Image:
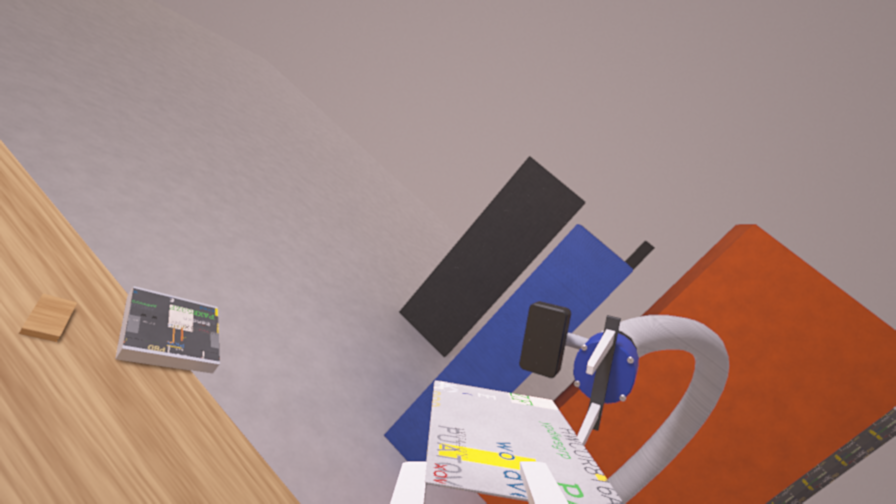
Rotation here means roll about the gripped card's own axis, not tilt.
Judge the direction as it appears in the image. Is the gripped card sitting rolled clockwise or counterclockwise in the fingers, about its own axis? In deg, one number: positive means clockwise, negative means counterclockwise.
10
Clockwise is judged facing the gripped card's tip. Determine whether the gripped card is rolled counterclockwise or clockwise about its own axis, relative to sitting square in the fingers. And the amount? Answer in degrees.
10 degrees counterclockwise
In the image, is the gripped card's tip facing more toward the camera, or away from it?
Away
